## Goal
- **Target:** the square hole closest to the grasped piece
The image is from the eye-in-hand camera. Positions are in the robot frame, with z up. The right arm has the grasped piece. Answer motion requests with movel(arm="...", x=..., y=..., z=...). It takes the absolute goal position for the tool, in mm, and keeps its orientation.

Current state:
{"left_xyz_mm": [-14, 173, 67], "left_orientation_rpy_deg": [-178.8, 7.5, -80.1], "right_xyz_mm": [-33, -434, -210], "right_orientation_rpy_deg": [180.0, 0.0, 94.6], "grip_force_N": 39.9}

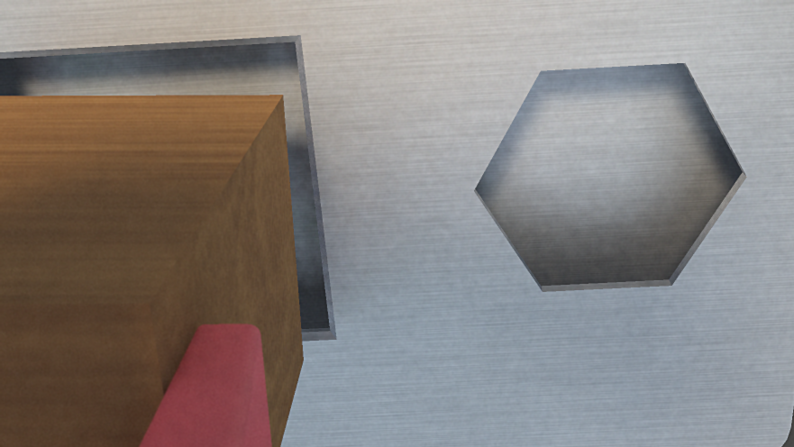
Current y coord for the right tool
-434 mm
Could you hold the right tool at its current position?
movel(arm="right", x=-33, y=-434, z=-210)
